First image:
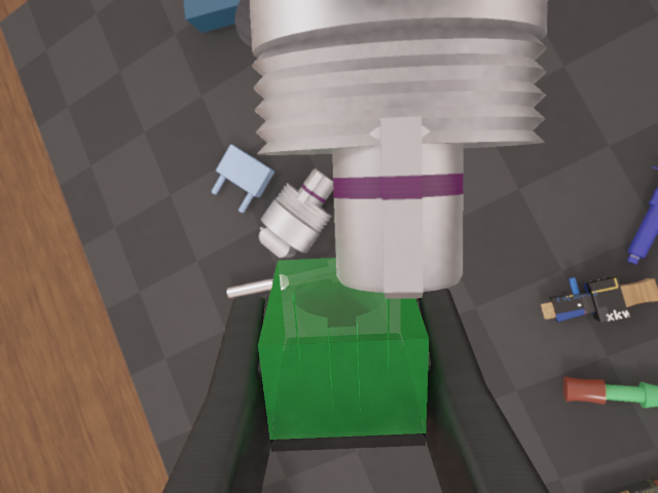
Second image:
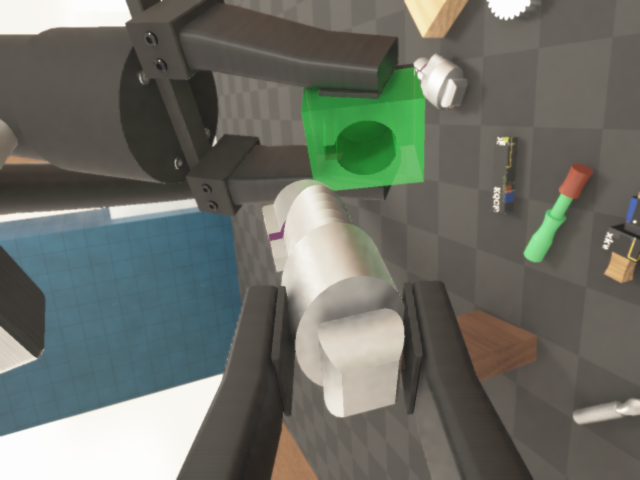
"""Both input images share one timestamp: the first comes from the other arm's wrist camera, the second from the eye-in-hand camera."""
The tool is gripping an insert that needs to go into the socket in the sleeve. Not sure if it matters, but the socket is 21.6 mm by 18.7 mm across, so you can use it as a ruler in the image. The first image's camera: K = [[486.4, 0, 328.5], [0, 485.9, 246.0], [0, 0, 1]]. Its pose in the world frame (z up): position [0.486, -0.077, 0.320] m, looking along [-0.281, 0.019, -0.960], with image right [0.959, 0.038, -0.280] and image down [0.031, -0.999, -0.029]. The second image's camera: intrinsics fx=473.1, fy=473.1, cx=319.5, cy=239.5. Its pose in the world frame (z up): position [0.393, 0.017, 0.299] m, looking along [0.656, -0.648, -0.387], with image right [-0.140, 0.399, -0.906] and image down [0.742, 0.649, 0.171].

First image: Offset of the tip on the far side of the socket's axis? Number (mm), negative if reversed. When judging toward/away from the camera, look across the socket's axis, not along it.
-19

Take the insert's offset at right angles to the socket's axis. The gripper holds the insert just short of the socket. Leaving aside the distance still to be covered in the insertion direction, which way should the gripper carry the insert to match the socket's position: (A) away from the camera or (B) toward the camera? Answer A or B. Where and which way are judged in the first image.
A

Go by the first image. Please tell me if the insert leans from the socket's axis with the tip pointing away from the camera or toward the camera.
Toward

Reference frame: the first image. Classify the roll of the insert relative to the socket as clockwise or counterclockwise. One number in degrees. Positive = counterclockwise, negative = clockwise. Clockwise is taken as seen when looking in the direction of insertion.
-4
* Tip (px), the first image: (398, 278)
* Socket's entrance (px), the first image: (340, 292)
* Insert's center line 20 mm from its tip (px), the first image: (396, 141)
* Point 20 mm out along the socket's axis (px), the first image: (335, 194)
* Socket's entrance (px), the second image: (365, 149)
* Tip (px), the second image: (303, 204)
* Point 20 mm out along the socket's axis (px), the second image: (370, 190)
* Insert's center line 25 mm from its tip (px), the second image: (324, 263)
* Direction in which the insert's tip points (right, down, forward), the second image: [-0.24, -0.65, 0.72]
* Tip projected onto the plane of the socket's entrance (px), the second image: (305, 179)
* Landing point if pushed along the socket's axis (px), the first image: (398, 348)
